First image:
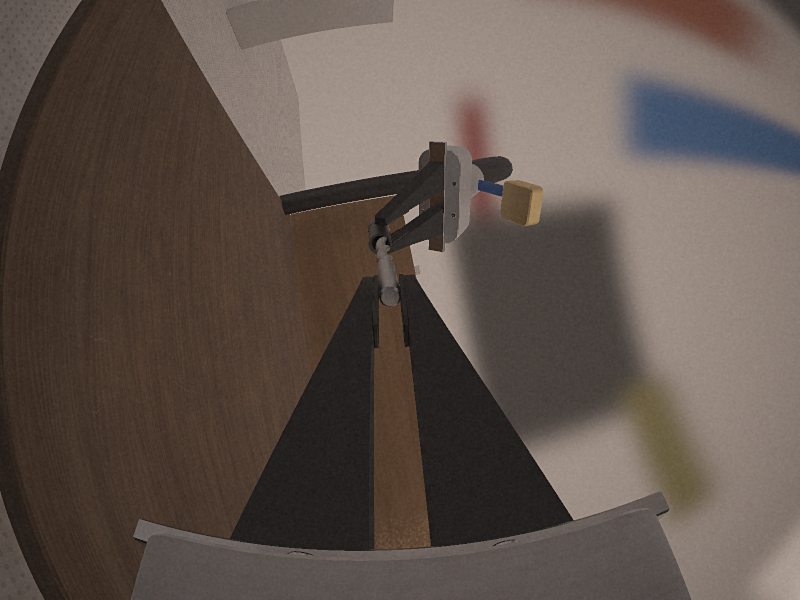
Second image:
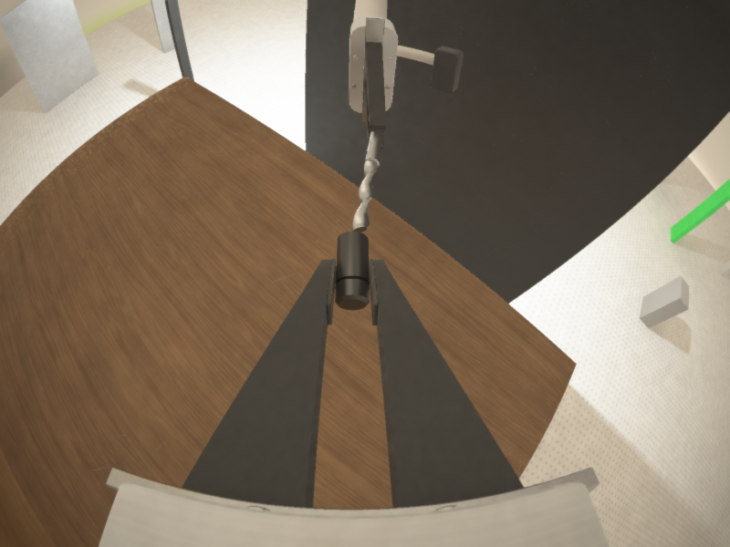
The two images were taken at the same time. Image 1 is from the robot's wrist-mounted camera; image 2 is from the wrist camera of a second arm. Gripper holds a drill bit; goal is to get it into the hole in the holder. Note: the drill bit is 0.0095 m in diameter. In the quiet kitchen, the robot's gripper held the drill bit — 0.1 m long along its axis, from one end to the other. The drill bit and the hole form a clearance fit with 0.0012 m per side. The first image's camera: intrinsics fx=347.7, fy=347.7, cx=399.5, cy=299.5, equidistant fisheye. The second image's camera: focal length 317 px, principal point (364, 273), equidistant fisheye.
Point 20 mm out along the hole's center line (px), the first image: (381, 255)
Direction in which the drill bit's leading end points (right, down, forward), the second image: [-0.13, 0.87, -0.48]
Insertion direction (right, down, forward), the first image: [-0.09, -0.52, 0.85]
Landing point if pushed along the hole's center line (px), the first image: (381, 239)
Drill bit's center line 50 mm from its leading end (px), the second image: (370, 169)
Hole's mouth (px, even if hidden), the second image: (352, 240)
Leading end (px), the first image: (381, 242)
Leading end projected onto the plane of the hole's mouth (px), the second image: (359, 239)
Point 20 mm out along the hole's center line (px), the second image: (353, 211)
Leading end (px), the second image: (359, 229)

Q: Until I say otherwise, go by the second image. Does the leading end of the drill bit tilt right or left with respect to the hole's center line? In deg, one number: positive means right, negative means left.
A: -8

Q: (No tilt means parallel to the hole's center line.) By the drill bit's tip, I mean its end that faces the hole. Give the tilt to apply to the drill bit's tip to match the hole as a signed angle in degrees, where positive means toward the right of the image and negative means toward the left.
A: +8°
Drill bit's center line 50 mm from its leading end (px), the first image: (385, 263)

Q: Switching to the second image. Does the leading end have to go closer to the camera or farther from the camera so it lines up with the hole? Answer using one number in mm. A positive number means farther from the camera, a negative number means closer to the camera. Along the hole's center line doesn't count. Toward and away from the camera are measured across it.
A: 0.9
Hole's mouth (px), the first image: (380, 244)

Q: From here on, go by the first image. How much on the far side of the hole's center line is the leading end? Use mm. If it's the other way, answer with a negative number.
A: -3.7
